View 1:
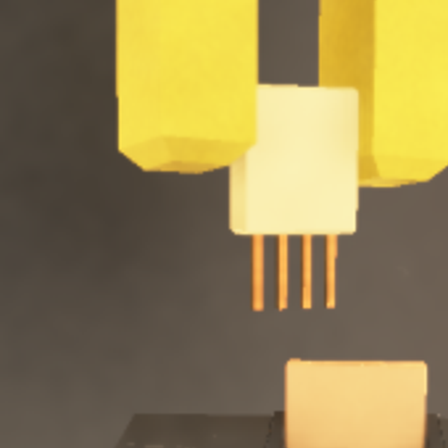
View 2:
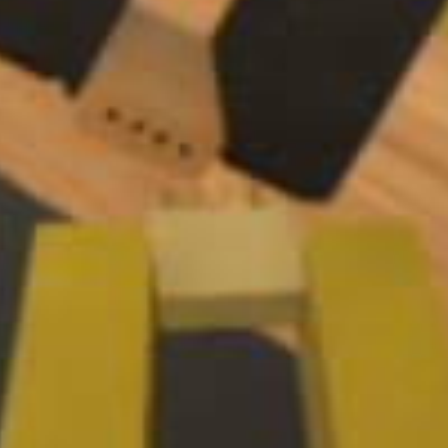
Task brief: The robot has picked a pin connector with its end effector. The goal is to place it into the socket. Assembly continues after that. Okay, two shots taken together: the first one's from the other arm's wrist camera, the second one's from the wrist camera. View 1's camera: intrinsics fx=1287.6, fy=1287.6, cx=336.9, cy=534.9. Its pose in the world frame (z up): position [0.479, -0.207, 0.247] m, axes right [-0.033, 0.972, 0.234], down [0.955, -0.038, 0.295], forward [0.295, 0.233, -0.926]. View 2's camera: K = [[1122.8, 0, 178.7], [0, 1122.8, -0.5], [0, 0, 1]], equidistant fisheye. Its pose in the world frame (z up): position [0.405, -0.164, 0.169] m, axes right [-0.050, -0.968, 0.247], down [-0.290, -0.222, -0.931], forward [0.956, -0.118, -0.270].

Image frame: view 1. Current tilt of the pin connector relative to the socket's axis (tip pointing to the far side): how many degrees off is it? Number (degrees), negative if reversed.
4

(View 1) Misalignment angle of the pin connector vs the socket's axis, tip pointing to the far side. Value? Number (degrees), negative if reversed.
4

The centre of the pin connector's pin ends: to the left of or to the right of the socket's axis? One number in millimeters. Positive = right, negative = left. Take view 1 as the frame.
-6.1

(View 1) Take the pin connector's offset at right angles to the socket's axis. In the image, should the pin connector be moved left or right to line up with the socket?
Right

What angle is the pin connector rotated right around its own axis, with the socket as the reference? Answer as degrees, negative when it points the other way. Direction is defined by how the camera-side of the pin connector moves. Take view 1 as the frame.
29

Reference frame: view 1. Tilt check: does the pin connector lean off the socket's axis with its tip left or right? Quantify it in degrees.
0 degrees
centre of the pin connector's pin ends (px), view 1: (293, 308)
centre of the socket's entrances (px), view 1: (356, 363)
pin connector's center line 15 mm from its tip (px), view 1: (294, 141)
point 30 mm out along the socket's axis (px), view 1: (362, 28)
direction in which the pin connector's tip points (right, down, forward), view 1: [-0.02, 0.96, 0.28]
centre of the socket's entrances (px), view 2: (149, 134)
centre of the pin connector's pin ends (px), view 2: (210, 188)
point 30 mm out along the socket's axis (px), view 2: (152, 339)
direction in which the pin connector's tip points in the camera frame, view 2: [-0.06, -0.31, 0.95]
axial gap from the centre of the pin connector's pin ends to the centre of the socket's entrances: 5.1 mm
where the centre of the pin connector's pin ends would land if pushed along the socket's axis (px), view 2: (207, 160)
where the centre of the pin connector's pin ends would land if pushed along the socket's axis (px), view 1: (292, 362)

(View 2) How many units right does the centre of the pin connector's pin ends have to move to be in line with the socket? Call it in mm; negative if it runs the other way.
-5.2

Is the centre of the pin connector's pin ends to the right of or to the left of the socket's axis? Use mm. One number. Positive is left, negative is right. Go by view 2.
-5.2

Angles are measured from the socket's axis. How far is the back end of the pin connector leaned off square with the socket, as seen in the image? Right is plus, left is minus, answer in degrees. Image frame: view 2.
2°

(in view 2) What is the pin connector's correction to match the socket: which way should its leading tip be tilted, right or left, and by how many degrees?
Right, 2 degrees
